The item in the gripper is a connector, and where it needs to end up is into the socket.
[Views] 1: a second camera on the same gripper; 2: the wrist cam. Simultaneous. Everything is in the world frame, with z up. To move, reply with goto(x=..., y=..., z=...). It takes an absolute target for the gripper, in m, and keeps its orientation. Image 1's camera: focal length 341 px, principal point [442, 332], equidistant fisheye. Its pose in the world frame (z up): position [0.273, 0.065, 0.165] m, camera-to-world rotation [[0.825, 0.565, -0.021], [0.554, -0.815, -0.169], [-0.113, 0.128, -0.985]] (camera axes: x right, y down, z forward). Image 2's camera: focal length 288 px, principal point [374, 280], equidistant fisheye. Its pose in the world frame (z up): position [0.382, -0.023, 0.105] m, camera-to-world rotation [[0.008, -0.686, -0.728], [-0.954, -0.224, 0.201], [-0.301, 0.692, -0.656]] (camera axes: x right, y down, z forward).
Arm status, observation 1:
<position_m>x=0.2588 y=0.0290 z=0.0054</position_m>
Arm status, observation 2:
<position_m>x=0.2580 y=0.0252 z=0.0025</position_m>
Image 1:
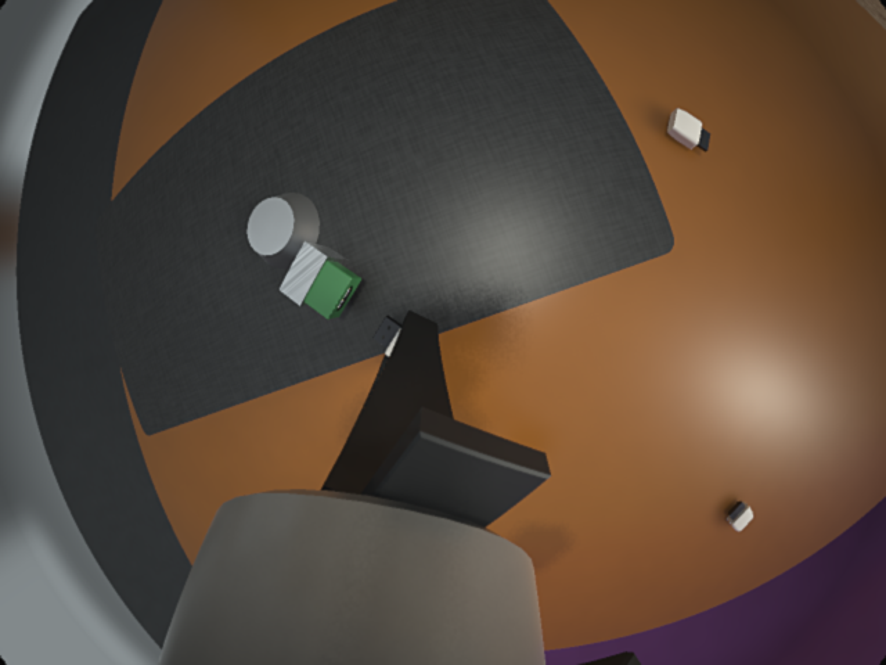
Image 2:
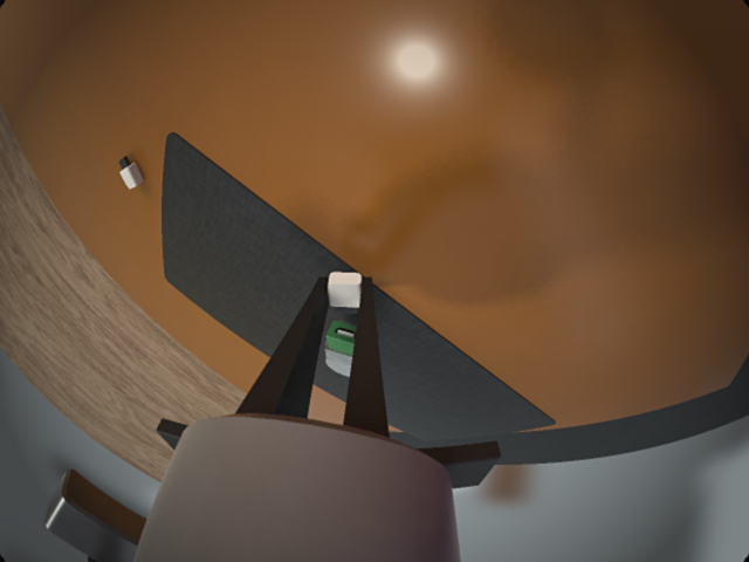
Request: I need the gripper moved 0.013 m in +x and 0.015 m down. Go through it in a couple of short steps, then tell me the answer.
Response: Now at x=0.2580 y=0.0252 z=0.0025
Move by x=0.0130 y=0.0000 z=-0.0150
x: 0.2580 + 0.0130 = 0.2710
y: 0.0252 + 0.0000 = 0.0252
z: 0.0025 - 0.0150 = -0.0125
Final answer: goto(x=0.2710, y=0.0252, z=-0.0125)
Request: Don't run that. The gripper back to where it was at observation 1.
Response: goto(x=0.2588, y=0.0290, z=0.0054)
